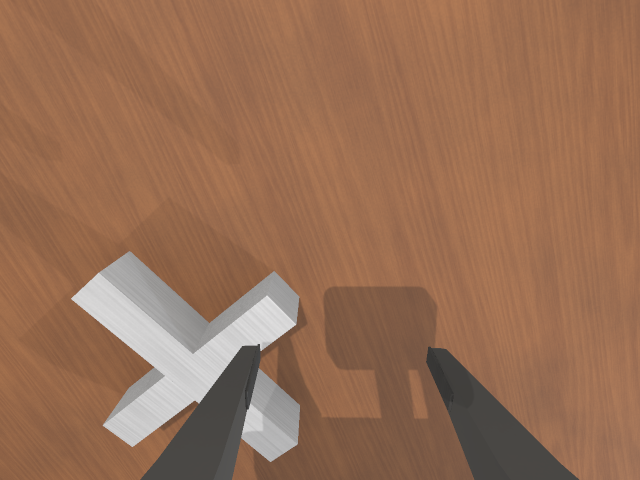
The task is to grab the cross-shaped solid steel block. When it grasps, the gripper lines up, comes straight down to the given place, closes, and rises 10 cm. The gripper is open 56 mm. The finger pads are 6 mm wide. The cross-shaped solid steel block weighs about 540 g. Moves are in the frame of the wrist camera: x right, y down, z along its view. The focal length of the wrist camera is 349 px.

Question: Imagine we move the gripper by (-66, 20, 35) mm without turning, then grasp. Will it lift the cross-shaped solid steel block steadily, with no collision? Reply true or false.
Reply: true
